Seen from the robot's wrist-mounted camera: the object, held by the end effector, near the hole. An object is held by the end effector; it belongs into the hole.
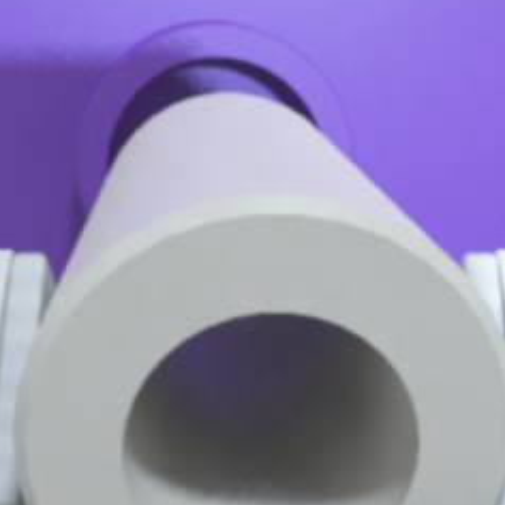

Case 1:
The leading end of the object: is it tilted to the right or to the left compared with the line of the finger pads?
Left

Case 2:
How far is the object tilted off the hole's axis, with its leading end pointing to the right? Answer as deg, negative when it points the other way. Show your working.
Leading end at (228, 224)
50 mm back along its center line: (257, 378)
If it were straight, that would be at (291, 388)
The difference has a component of 33.9 px to the left
At about 14.19 px/mm, that's 33.9 / 14.19 = 2.4 mm
Its back end leans asin(2.4 / 50) = 3° that way, so its leading end points to the right
=> 3

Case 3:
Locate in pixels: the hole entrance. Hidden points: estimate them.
(217, 172)

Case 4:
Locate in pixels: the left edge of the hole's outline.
(106, 175)

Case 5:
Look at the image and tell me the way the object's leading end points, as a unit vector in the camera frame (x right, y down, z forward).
[-0.07, -0.37, 0.93]

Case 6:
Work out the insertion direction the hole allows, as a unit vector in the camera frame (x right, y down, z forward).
[-0.11, -0.38, 0.92]

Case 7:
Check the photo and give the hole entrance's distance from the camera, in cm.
14.8 cm

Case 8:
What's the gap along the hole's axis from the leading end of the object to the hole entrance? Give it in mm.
Can't tell exactly from nearly end-on: roughly 25 to 41 mm. A side view would settle it.

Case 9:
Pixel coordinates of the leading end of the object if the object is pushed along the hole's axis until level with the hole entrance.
(208, 172)

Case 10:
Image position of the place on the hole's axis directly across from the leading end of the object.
(240, 225)
